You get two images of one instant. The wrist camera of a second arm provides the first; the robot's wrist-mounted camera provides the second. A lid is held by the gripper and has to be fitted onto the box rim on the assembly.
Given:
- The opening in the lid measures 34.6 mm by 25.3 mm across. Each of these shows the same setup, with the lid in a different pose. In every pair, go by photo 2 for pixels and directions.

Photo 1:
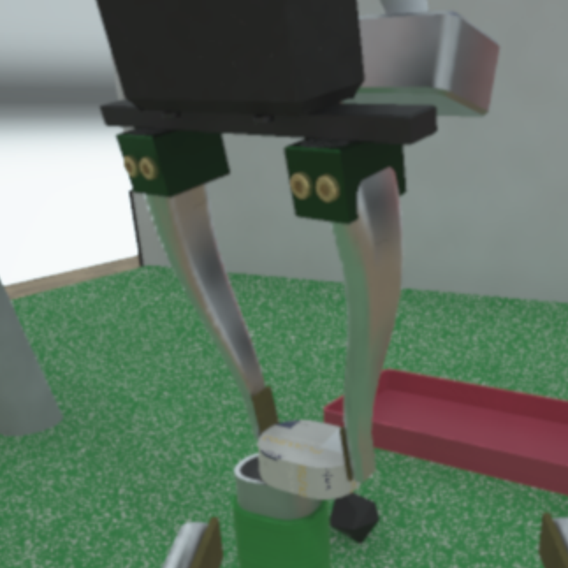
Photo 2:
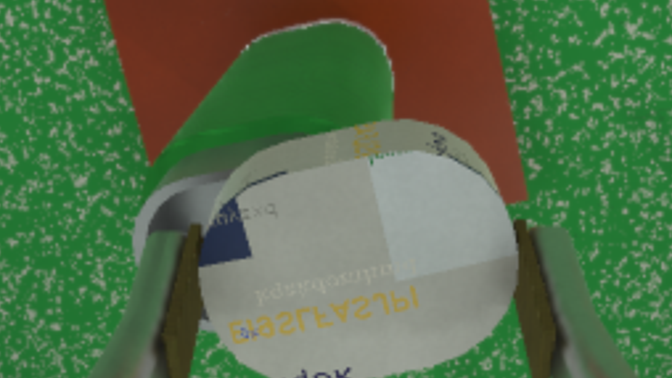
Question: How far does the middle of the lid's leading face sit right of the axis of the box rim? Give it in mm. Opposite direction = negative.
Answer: 13.6

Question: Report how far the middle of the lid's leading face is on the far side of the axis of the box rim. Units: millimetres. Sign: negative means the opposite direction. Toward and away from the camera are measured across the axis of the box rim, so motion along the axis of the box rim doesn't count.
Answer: -7.0

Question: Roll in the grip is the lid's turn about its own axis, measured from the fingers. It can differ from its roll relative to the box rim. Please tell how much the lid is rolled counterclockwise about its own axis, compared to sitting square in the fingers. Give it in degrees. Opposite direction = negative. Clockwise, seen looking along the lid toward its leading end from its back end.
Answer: 12

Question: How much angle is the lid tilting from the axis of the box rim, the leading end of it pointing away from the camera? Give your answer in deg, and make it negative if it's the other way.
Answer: -1

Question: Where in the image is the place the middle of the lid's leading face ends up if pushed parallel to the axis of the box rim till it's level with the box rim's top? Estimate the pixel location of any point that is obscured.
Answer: (357, 229)

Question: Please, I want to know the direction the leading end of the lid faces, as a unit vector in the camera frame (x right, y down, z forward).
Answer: [-0.01, -0.22, 0.98]

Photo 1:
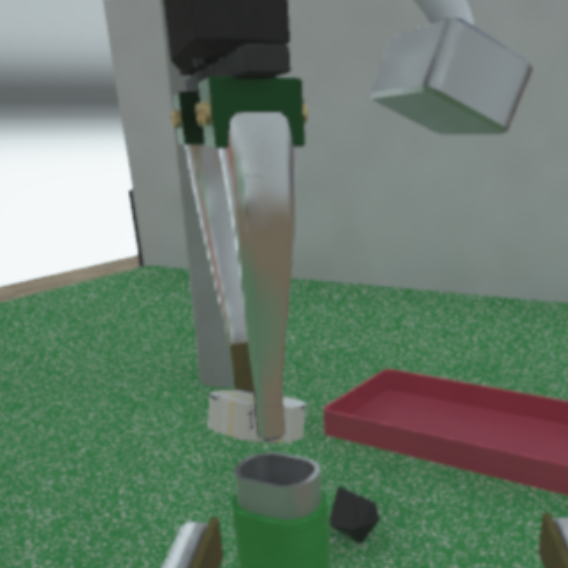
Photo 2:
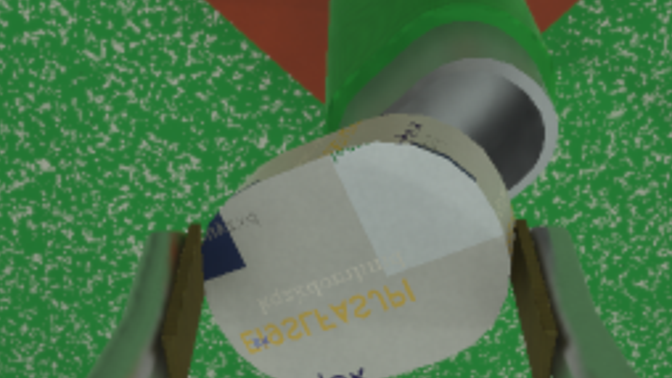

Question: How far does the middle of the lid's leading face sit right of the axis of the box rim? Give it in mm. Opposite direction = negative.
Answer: -11.8

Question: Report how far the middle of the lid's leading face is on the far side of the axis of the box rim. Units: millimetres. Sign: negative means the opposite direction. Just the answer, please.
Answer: 3.7

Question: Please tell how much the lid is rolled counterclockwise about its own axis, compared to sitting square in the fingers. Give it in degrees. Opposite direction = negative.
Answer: 24

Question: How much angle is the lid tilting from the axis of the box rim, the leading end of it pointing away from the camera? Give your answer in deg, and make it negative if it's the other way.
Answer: 13

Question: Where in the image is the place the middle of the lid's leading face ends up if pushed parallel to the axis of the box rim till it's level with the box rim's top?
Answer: (368, 189)

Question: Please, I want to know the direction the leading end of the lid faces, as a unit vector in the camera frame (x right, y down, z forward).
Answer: [0.20, -0.20, 0.96]

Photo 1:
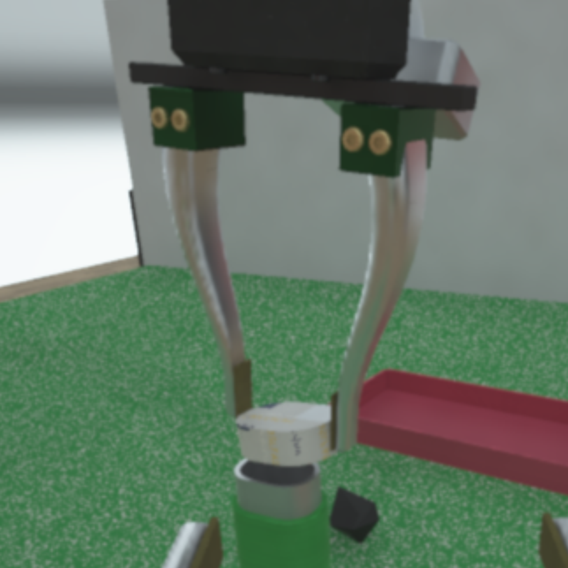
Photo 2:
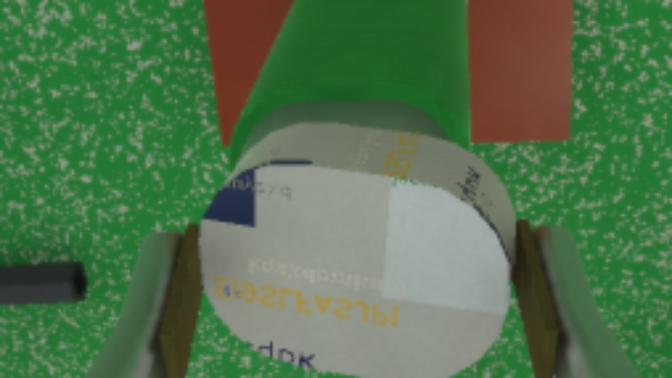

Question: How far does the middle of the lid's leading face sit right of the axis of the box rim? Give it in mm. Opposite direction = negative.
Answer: 4.5

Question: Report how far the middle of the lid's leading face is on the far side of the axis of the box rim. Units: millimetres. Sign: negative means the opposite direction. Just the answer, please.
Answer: -3.9

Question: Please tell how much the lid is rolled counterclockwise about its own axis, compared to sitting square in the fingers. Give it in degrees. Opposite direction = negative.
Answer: -4

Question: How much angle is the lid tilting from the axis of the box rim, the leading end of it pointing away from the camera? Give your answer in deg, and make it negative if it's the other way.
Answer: 1

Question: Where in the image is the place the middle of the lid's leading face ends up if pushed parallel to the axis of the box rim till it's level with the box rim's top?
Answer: (375, 197)

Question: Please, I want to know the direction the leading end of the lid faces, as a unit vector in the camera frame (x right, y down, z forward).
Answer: [0.21, -0.32, 0.92]
